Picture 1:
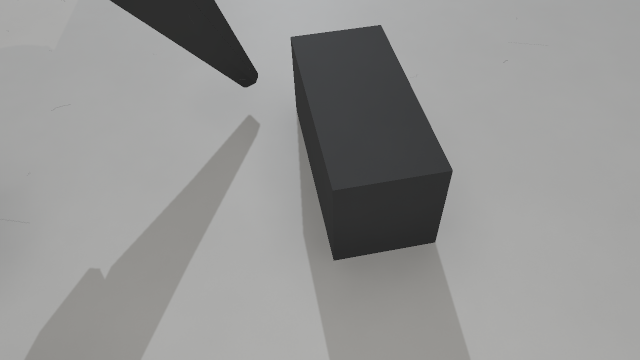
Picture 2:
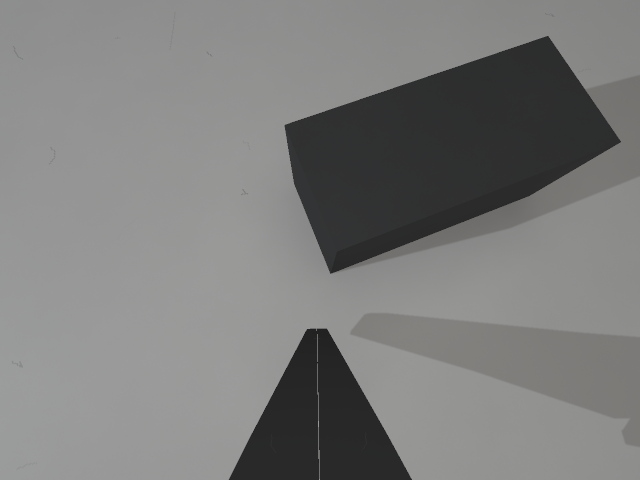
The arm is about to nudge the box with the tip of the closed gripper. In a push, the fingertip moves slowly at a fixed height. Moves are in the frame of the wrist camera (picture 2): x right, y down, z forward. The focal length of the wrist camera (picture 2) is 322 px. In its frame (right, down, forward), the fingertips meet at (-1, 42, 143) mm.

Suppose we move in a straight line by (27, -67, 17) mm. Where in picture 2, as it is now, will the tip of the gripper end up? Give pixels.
(372, 189)

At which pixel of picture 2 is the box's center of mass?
(428, 166)

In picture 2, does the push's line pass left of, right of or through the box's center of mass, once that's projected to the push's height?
Left of it

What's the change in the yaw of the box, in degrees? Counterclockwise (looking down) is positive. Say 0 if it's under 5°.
-27
